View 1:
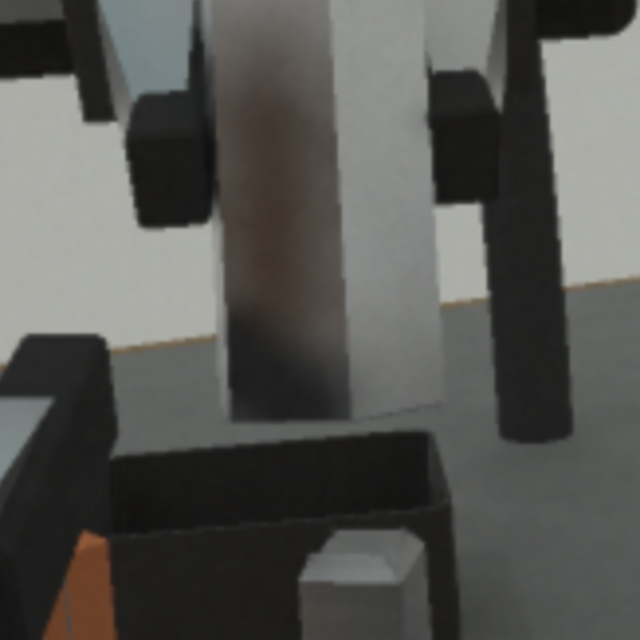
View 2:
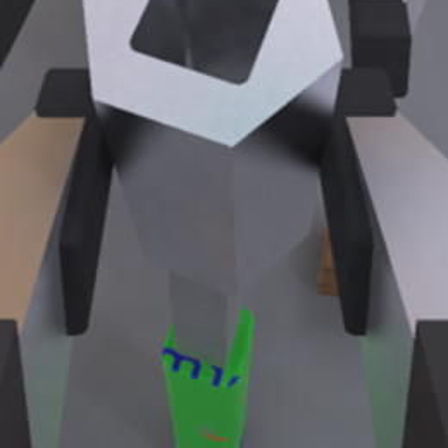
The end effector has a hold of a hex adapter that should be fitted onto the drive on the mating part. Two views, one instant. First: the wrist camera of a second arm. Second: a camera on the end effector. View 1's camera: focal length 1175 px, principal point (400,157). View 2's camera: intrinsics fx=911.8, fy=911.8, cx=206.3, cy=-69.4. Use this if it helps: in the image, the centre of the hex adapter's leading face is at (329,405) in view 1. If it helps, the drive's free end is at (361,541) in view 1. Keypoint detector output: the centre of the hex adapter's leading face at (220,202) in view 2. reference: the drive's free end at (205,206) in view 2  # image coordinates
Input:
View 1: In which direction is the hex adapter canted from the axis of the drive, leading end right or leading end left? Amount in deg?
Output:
Left, 1 degree
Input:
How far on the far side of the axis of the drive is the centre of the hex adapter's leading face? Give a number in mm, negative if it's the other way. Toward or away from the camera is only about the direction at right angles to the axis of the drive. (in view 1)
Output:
4.4
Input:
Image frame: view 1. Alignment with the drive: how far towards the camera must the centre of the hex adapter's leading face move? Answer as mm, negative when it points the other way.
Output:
4.4
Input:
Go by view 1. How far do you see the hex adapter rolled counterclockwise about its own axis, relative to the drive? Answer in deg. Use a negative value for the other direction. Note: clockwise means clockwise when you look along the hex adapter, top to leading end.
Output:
-3
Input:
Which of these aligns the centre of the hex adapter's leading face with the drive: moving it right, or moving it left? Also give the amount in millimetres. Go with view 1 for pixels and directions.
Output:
Right, 1.9 mm
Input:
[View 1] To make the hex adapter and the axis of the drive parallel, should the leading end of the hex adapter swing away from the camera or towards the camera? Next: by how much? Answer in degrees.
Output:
Away, 5 degrees
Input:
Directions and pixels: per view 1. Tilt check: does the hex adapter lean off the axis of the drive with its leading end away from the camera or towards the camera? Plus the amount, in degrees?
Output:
Towards, 5 degrees
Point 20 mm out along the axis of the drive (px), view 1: (344,320)
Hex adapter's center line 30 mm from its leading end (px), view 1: (313,85)
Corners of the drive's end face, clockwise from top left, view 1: (332,525), (413,526), (392,559), (306,557)
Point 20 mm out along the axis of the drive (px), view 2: (203,135)
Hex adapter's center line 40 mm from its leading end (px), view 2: (209,45)
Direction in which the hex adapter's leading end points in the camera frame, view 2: [0.03, 0.57, 0.82]
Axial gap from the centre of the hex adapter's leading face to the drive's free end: 11.4 mm
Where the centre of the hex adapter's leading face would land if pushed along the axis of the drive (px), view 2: (220,238)
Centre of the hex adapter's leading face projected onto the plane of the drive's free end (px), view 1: (339,526)
